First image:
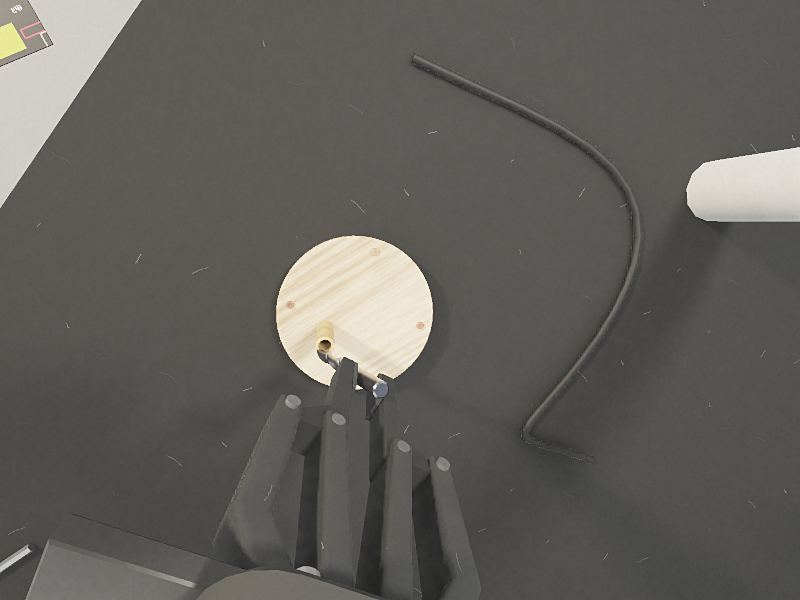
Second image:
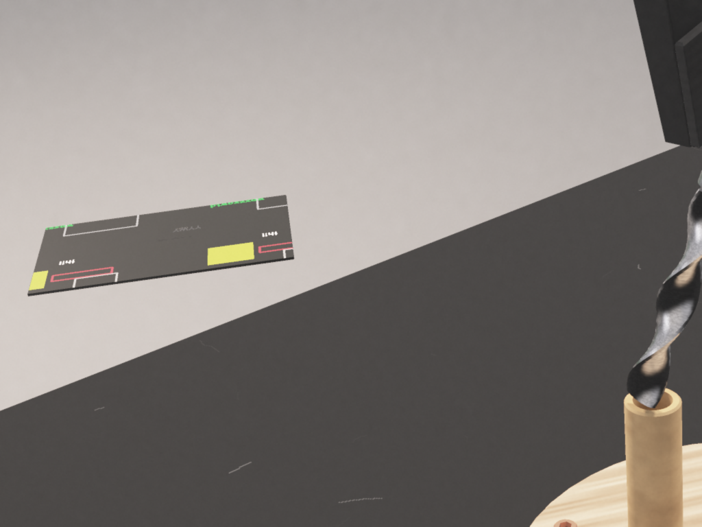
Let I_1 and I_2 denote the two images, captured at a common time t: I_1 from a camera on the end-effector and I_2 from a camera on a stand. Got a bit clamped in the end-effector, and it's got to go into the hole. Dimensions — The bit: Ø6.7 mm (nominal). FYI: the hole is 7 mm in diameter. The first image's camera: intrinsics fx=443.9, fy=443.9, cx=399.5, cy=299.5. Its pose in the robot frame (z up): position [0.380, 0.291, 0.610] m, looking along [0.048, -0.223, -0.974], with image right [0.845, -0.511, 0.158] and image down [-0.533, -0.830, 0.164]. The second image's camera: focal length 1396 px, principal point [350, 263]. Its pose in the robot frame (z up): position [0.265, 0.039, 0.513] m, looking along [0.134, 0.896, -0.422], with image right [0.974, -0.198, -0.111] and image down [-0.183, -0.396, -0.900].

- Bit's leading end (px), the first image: [322, 353]
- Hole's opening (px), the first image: [324, 346]
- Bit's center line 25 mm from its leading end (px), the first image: [338, 363]
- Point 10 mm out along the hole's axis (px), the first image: [324, 351]
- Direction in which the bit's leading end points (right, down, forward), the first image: [-0.46, -0.08, 0.89]
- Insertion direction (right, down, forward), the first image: [-0.16, -0.16, 0.97]
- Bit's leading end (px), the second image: [641, 397]
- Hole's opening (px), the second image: [652, 399]
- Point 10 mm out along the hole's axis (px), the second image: [651, 350]
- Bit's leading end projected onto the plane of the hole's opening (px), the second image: [641, 408]
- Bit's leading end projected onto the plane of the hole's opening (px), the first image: [322, 351]
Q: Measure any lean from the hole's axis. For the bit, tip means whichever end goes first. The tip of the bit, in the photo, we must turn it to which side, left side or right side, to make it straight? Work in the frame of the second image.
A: right
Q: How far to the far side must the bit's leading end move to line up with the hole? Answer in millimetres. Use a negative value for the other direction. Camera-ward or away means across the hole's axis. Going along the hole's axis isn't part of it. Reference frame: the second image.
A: 3
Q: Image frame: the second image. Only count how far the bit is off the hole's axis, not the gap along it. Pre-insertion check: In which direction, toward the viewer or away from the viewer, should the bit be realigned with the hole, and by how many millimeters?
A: Away from the viewer, 3 mm
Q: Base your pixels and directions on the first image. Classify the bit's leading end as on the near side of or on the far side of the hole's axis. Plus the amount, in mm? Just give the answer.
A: 3 mm to the far side
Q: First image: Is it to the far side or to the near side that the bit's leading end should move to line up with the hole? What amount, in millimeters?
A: 3 mm to the near side
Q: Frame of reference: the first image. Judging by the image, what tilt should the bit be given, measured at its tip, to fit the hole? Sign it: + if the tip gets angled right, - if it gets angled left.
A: 18°
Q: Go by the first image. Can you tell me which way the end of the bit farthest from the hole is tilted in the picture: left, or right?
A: Right
